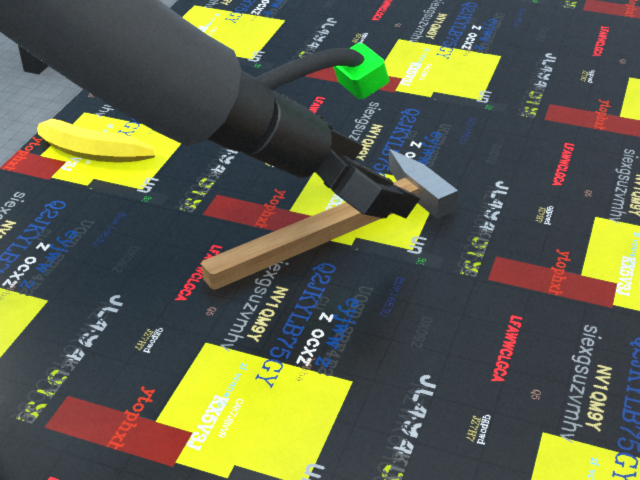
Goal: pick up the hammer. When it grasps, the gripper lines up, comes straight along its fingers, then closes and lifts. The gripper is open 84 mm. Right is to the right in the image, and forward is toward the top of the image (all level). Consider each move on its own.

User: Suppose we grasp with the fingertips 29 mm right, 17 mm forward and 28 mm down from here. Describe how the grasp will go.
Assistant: It's held firmly, and lifts cleanly.

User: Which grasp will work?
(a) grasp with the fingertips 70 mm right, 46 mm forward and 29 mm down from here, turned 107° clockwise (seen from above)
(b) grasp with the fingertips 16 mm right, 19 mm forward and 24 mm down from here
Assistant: (b)

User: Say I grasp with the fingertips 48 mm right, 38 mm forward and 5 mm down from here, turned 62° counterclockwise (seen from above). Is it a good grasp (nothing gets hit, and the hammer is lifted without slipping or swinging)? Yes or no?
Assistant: No

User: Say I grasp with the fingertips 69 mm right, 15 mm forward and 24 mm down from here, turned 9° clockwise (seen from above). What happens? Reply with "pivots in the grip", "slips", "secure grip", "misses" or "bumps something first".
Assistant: bumps something first

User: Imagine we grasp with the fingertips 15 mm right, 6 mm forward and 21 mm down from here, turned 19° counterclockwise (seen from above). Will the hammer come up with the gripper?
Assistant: Yes

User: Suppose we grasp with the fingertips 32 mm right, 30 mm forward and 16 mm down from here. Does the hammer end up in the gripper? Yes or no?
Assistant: No

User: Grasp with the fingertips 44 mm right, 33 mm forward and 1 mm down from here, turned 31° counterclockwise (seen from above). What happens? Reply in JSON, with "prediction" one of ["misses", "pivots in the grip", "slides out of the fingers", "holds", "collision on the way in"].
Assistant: {"prediction": "misses"}

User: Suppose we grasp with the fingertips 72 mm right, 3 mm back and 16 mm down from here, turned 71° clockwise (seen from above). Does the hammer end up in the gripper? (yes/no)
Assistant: no
